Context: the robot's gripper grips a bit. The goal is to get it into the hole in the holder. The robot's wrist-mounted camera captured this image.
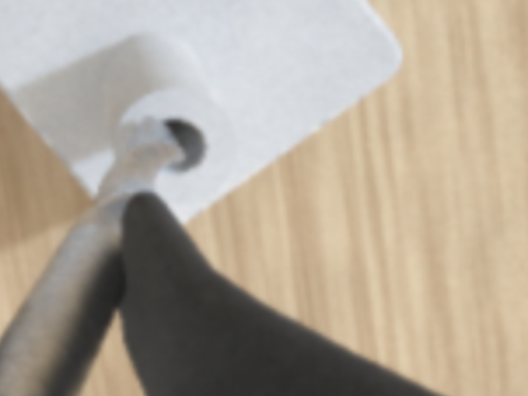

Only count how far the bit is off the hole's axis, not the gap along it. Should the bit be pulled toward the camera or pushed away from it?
pushed
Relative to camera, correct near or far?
Far
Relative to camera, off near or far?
Near
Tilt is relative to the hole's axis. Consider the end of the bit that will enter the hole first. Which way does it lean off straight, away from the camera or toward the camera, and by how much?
Away from the camera, 6.4°
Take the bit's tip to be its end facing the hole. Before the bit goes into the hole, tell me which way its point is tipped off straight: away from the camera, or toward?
Away
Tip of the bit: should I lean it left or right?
Left.
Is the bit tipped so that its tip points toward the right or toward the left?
Its tip points toward the right.
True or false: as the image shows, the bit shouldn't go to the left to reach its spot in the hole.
True
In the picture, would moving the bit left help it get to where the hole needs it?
No
